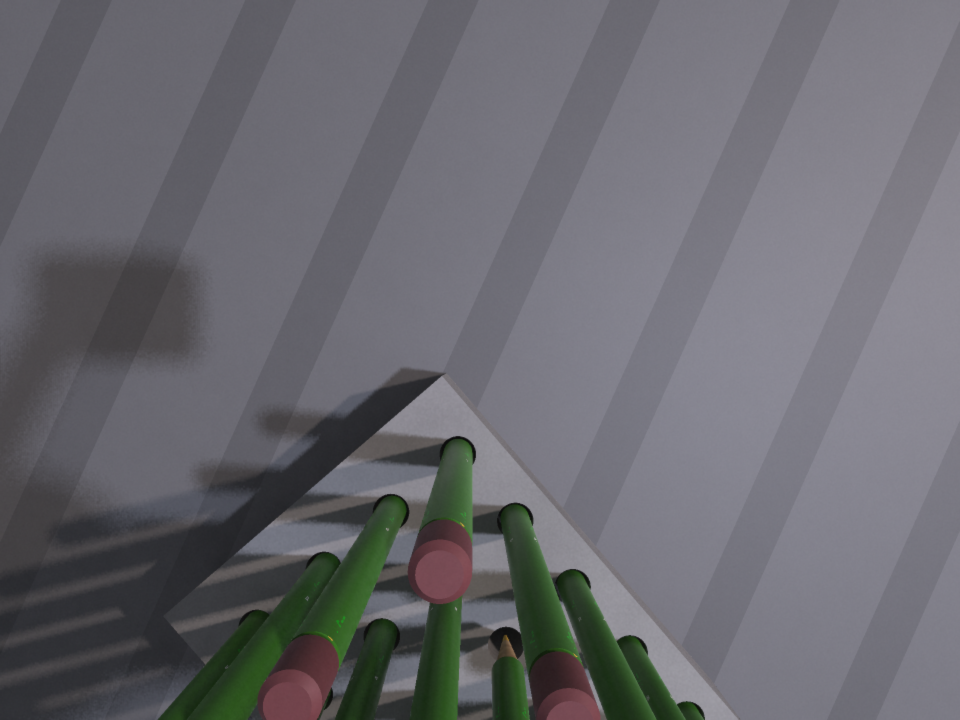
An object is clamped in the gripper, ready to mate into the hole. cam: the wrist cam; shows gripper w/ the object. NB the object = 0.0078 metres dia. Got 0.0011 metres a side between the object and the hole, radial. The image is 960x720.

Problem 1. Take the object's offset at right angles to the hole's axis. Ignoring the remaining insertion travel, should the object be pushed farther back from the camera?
Yes.
